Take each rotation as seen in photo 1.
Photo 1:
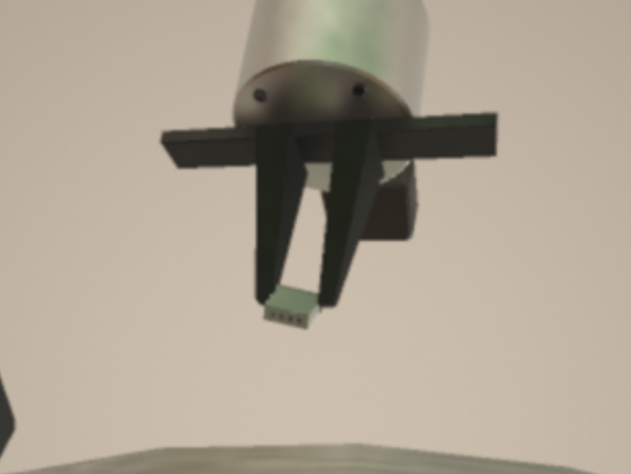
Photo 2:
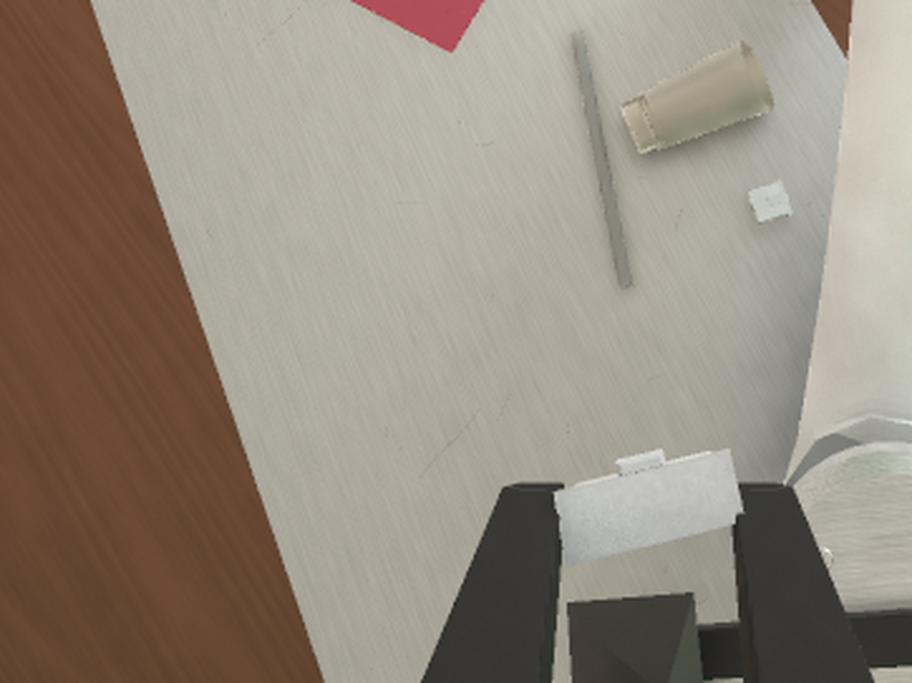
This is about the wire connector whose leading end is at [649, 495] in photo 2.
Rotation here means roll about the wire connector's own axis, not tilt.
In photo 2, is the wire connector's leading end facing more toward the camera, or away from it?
Away

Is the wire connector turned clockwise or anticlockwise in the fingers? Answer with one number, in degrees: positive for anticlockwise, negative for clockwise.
-13

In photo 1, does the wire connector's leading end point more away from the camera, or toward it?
Toward

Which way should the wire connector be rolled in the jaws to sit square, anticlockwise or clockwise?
Anticlockwise
